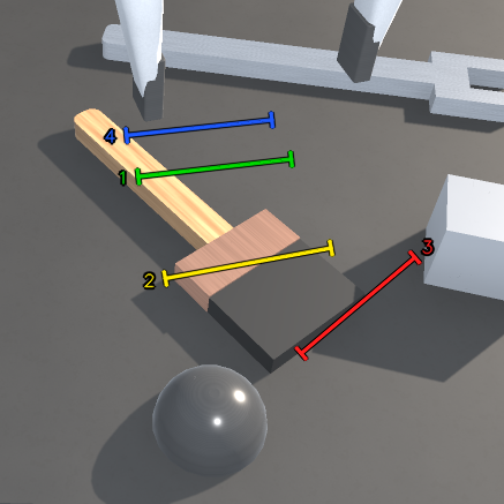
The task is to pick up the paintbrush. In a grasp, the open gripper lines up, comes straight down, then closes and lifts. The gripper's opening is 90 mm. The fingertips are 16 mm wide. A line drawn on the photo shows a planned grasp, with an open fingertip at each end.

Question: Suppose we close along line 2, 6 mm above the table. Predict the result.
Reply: It's held firmly, and lifts cleanly.
